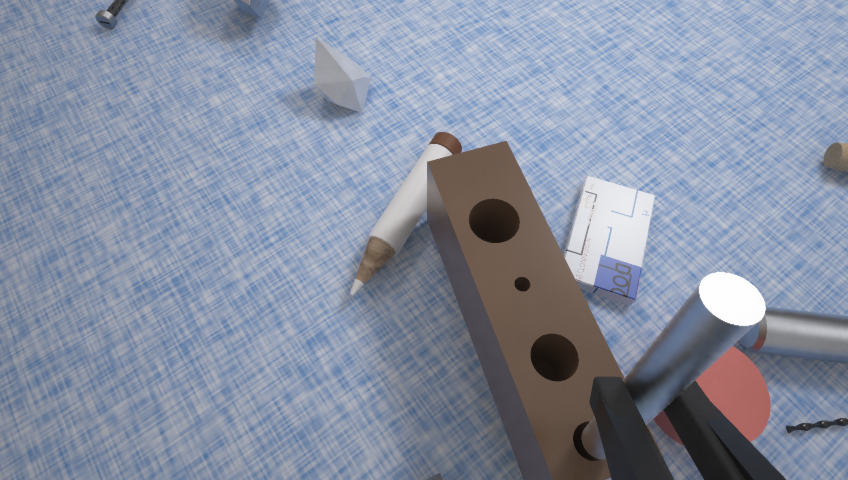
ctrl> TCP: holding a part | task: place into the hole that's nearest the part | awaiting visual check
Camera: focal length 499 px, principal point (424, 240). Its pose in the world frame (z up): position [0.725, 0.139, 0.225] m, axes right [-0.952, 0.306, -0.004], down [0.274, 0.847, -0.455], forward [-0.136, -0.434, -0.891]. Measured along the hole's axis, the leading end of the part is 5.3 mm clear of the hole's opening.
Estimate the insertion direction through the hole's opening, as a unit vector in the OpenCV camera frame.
[0.00, 0.45, 0.89]
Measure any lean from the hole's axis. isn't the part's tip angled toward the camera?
yes
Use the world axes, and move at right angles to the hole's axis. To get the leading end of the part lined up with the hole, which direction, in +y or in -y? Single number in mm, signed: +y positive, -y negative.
-0.7
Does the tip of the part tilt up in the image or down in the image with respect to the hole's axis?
Down
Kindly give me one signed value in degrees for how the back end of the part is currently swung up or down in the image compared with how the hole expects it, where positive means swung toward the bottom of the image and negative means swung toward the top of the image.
-10°
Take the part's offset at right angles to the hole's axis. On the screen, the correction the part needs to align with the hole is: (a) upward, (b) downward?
(a) upward
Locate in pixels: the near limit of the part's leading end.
(583, 445)
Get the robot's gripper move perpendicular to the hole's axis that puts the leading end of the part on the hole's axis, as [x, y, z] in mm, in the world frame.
[0.6, -0.7, 0.0]
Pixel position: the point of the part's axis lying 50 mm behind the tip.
(657, 378)
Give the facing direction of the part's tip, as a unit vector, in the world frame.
[0.06, 0.18, -0.98]
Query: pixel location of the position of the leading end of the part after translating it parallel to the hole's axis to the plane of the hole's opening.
(594, 442)
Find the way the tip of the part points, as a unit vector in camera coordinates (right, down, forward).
[0.00, 0.61, 0.79]
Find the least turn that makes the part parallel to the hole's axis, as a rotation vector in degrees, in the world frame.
[-10, 3, 0]
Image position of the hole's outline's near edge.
(574, 446)
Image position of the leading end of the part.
(599, 441)
